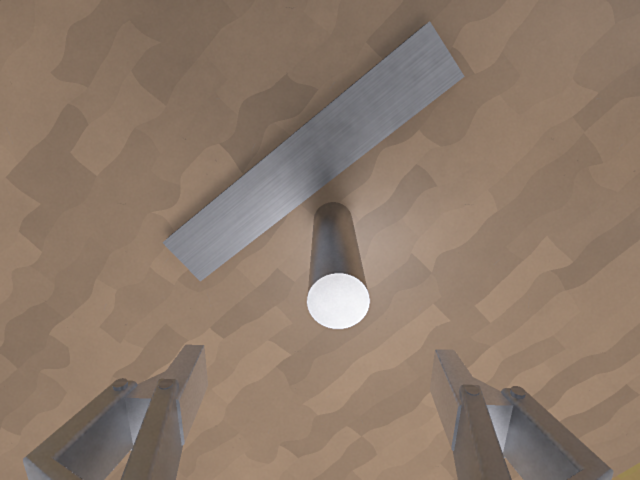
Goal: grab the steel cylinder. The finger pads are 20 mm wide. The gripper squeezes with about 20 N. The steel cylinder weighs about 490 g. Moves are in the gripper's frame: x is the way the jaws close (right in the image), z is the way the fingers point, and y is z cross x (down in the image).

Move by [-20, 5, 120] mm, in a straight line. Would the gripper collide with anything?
Yes.

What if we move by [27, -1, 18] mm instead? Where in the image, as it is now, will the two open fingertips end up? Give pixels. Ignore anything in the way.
[279, 338] and [484, 342]

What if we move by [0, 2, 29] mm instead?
[223, 331] and [416, 335]

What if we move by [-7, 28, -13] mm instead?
[185, 445] and [415, 450]

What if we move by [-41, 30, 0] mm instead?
[116, 423] and [328, 427]
